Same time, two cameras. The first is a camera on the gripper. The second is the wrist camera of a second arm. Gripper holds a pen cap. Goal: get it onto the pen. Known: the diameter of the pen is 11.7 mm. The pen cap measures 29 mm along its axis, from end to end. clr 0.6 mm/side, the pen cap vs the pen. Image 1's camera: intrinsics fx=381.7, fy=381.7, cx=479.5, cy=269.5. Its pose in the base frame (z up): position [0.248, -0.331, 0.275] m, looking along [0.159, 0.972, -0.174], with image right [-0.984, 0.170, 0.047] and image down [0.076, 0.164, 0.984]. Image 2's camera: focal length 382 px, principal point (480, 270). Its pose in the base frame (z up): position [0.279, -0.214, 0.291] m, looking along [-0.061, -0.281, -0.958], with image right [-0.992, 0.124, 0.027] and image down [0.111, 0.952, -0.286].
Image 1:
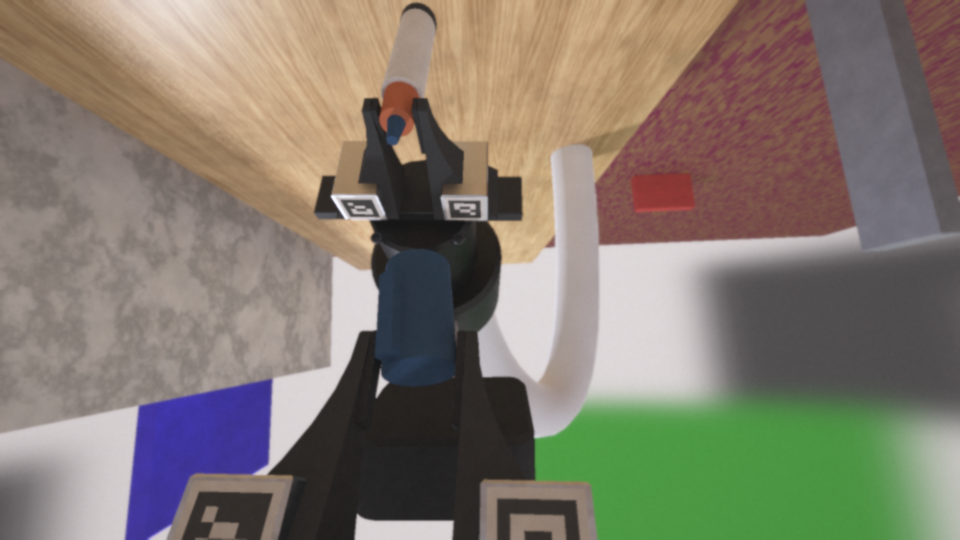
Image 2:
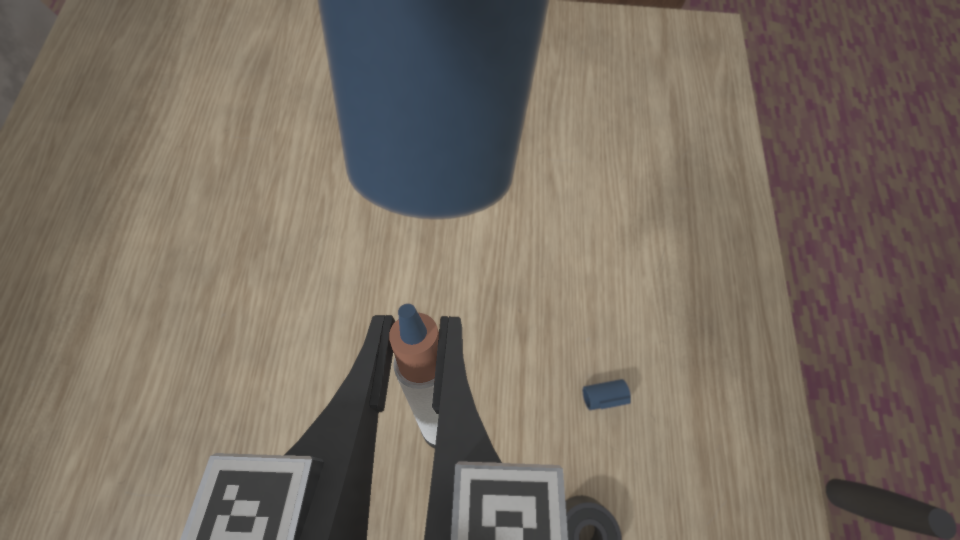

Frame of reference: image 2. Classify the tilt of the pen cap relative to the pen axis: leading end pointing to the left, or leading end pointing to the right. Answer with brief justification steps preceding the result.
Leading end at (431, 168)
10 mm back along its center line: (434, 64)
If it were straight, that would be at (417, 66)
The difference has a component of 17.2 px to the right
At about 11.93 px/mm, that's 17.2 / 11.93 = 1.4 mm
Its tail end leans asin(1.4 / 10) = 8° that way, so its leading end points to the left
Answer: Left
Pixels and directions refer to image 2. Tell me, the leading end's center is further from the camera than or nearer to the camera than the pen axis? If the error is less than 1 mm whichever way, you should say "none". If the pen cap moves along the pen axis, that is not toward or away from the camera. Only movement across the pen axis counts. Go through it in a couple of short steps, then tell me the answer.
Image 2: leading end at (431, 168), pen at (406, 310)
Image 1: leading end at (418, 268), pen at (392, 140)
Let g be the gap along the axis, d the offset away from image 2's camera, and s the offset to the right in image 2
s ≈ 7.7 mm
In image 2 it looks 13.2 mm out along the axis: 0.58 g + 0.81 d - 0.07 s = 13.2
In image 1 it looks 29.3 mm out along the axis: 0.65 g - 0.58 d - 0.48 s = 29.3
Solving: g = 40.2 mm, d = -11.8 mm
Answer: Nearer
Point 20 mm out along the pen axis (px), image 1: (381, 188)
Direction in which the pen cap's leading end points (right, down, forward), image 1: [-0.11, -0.80, 0.59]
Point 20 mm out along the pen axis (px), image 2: (385, 241)
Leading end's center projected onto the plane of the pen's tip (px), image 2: (458, 352)
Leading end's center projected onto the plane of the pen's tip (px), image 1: (432, 163)
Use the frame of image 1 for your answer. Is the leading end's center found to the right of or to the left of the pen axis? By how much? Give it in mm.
Right, 13.1 mm
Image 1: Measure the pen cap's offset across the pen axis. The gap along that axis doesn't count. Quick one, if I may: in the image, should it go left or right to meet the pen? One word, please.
left
